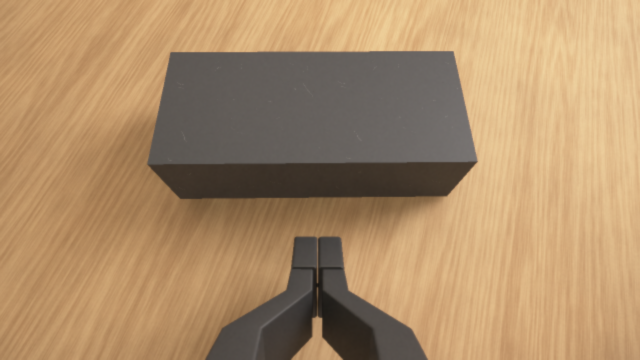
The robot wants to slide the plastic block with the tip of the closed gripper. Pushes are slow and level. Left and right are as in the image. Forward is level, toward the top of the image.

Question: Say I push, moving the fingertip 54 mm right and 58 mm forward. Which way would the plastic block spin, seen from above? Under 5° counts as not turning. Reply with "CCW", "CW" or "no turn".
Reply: CCW

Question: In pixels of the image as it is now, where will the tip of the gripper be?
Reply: [429, 140]

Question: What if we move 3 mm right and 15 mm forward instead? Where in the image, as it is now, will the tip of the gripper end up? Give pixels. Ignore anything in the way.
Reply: [325, 225]

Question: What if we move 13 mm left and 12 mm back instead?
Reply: [285, 290]
